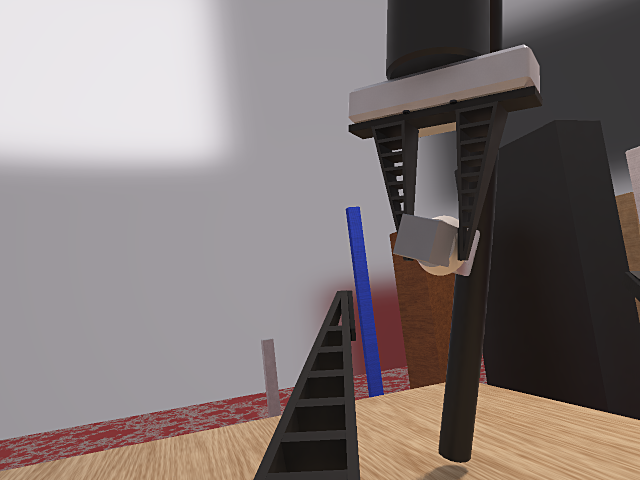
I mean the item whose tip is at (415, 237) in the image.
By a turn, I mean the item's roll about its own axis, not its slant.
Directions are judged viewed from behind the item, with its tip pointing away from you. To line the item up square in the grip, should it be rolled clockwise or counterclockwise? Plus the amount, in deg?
clockwise, 14°

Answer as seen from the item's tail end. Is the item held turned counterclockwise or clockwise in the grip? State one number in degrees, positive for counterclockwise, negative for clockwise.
14

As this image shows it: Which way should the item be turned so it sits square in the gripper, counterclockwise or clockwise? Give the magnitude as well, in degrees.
counterclockwise, 14°

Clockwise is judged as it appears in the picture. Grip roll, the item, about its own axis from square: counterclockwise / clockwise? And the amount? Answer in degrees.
clockwise, 14°
